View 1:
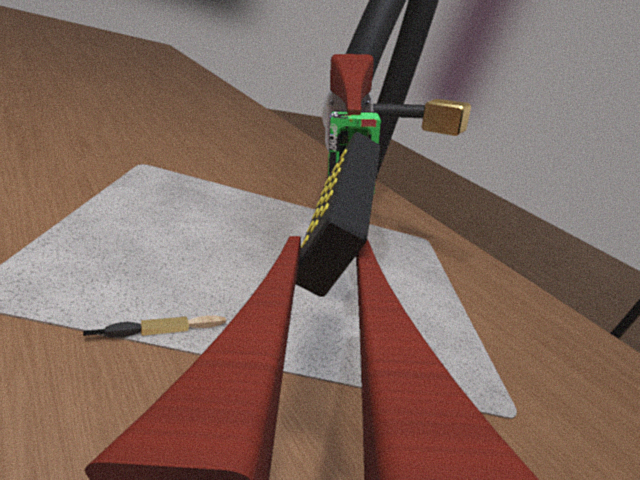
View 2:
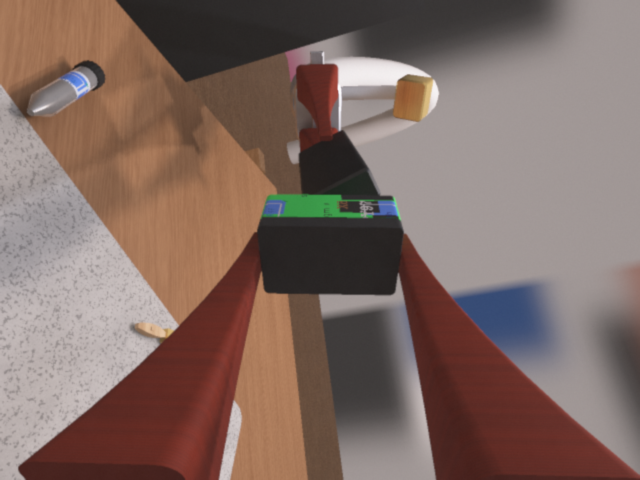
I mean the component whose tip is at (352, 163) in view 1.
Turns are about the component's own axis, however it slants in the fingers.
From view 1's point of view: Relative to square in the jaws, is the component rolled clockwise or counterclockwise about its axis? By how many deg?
26° clockwise
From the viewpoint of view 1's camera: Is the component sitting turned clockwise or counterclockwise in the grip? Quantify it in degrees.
26° clockwise
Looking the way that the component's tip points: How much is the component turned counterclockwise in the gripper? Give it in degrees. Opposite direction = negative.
-26
